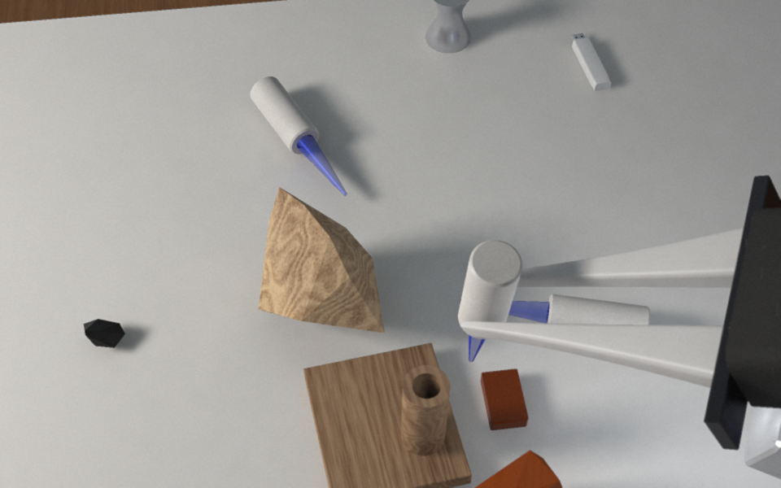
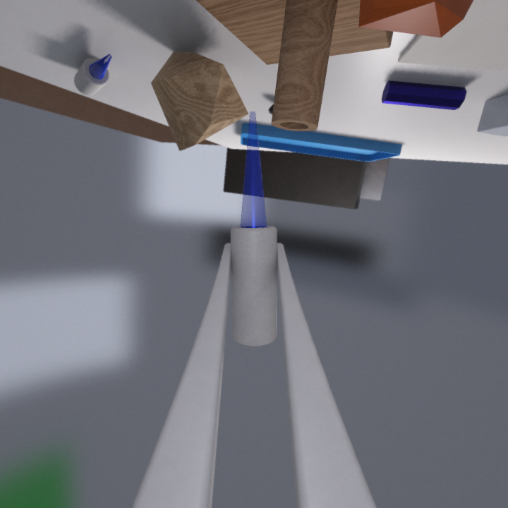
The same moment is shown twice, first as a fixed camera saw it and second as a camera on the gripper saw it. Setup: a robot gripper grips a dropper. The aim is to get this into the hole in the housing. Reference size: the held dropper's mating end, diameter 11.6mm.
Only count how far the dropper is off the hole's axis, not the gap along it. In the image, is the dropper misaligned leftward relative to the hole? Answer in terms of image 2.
Yes

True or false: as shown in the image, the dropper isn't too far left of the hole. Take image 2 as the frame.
False

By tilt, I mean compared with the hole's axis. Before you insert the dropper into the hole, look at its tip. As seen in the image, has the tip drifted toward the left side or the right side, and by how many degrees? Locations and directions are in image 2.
The left side, 7 degrees

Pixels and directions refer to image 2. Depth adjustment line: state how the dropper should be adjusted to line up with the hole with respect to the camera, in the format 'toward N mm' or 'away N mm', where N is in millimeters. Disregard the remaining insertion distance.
away 16.2 mm

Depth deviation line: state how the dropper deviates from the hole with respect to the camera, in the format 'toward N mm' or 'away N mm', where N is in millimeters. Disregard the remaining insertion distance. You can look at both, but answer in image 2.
toward 16.2 mm

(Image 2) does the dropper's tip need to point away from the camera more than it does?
no

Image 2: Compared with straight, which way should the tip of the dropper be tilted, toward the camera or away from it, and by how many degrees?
Toward the camera, 4°

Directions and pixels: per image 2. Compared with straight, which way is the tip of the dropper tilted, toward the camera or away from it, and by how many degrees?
Away from the camera, 4°
